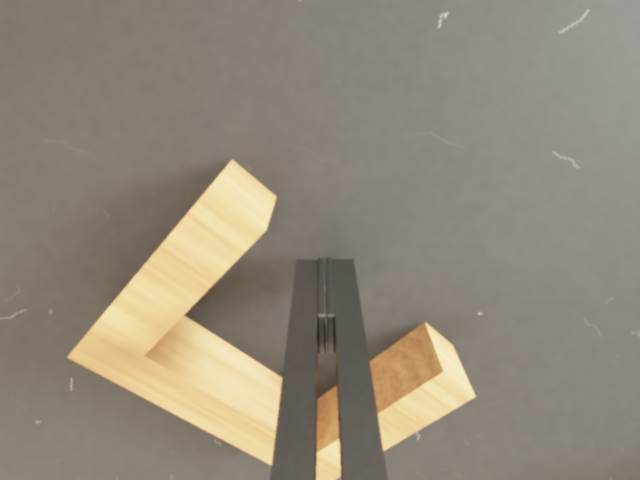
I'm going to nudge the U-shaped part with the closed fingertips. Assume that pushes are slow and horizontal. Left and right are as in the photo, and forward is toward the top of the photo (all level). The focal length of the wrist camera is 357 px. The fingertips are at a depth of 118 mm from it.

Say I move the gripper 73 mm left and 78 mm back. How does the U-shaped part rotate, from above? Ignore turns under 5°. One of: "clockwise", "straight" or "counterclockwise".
counterclockwise
